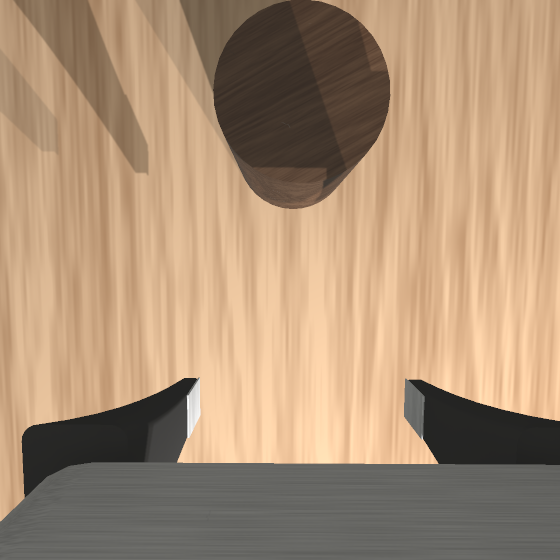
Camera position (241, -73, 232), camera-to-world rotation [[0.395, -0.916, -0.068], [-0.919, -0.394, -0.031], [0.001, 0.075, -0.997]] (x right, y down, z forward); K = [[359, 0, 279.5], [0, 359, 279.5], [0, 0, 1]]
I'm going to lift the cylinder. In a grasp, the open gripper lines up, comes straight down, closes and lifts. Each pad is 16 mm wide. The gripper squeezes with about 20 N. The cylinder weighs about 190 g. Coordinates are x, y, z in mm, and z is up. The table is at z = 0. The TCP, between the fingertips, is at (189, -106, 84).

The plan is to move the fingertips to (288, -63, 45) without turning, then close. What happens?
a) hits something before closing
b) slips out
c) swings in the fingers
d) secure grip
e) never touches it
d

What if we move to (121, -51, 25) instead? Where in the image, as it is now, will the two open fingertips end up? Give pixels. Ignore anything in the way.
(92, 424) and (237, 425)

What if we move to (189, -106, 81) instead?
(202, 393) and (401, 394)

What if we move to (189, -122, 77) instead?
(238, 404) and (432, 405)

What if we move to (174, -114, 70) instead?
(211, 420) and (396, 421)

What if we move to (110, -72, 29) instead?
(117, 457) and (263, 458)

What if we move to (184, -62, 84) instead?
(99, 368) and (304, 369)

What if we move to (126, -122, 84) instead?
(179, 540) and (377, 541)

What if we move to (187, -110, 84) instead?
(208, 404) and (412, 405)
